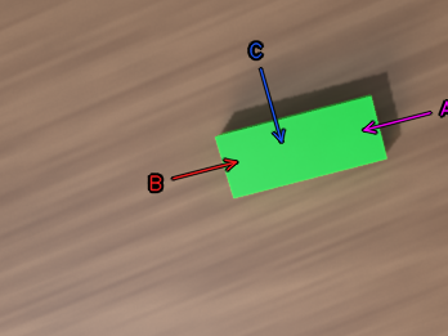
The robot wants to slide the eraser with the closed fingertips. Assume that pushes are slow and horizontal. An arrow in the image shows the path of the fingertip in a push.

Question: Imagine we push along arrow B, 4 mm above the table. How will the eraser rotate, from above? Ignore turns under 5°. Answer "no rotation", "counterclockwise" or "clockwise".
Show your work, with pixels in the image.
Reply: The push goes from [172, 178] to [235, 162].
In the image, it goes mostly right.
The center of mass is at [302, 145].
The push's line passes through the center of mass.
Pushing right, through the center of mass, slides it with almost no turn.
Answer: no rotation
